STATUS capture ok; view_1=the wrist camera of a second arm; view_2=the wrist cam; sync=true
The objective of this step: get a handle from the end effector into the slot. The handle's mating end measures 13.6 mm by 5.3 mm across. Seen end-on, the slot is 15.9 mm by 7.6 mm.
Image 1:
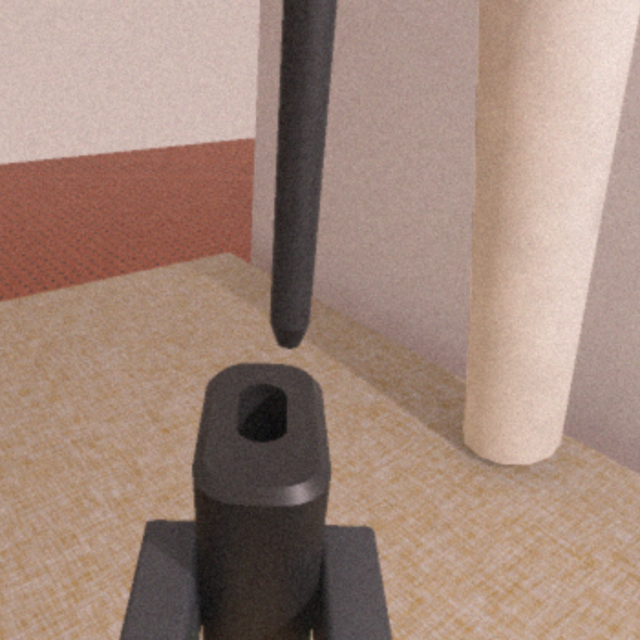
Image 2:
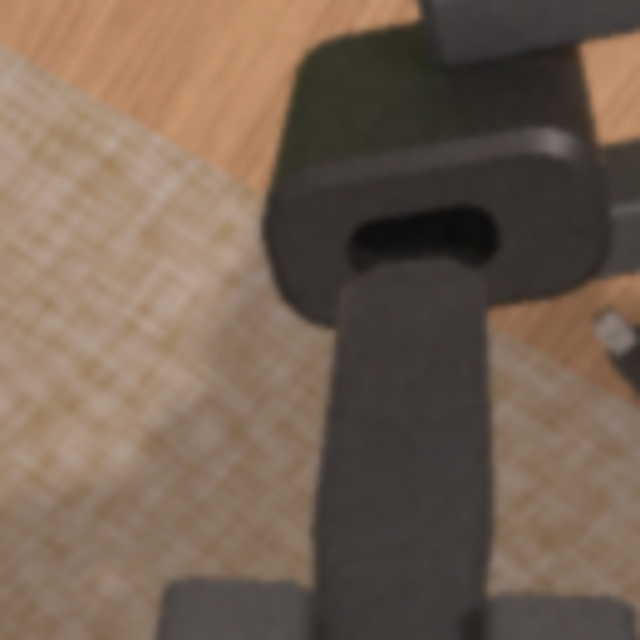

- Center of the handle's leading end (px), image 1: [289, 335]
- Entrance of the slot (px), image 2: [423, 244]

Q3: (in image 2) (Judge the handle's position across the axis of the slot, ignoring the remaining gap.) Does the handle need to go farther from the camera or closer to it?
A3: Farther from the camera, by 3.4 mm.

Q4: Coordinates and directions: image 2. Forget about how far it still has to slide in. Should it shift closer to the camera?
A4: No

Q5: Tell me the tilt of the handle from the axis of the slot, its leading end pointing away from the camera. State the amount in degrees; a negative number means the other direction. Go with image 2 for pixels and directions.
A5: 0
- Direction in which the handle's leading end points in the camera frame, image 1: [-0.02, 0.80, 0.60]
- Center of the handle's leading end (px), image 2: [413, 275]

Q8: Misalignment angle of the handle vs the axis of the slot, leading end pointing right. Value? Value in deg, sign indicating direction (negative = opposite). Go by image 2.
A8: 0
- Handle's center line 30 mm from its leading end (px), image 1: [305, 90]
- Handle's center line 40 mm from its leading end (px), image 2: [402, 534]
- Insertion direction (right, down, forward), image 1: [-0.02, 0.80, 0.60]

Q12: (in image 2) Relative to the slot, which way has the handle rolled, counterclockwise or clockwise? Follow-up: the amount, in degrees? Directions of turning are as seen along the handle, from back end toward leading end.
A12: Clockwise, 4°

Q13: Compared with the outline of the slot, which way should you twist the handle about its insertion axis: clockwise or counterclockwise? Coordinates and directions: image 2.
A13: Twist it counterclockwise.
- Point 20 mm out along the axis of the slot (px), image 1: [266, 287]
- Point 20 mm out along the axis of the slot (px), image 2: [420, 345]
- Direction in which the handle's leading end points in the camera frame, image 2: [0.05, -0.51, 0.86]
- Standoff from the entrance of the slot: 13.1 mm

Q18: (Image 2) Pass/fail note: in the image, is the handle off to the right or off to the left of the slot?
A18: Off to the left

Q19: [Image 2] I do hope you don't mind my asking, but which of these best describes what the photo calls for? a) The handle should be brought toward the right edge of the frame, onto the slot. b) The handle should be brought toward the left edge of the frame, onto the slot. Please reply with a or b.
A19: a
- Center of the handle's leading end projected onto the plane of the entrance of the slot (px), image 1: [285, 411]
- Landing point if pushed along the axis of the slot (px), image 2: [416, 214]
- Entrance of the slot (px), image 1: [262, 411]
